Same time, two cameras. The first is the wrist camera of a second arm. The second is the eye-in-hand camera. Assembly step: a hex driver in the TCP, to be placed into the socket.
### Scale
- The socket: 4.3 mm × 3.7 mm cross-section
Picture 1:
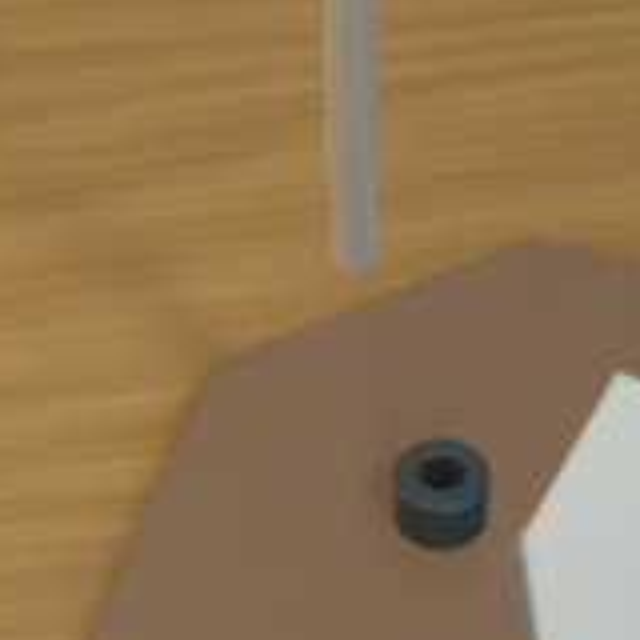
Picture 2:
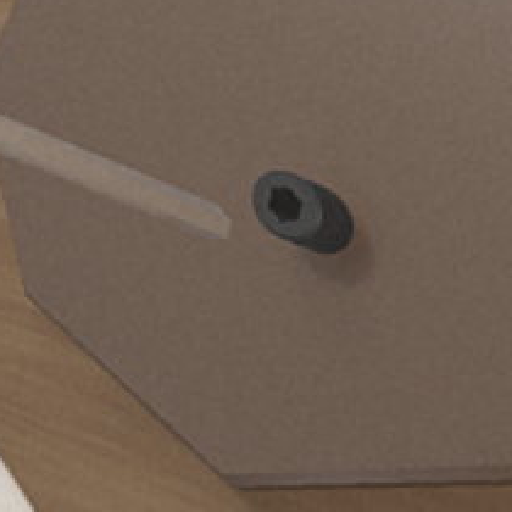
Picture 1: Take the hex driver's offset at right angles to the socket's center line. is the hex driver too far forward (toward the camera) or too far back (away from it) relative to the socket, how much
too far back, 5.8 mm
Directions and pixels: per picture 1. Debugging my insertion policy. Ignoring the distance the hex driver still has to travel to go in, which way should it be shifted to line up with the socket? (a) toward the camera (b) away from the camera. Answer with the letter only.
a
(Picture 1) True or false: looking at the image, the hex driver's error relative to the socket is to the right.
False
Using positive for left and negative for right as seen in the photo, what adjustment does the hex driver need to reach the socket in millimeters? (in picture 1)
-7.4 mm
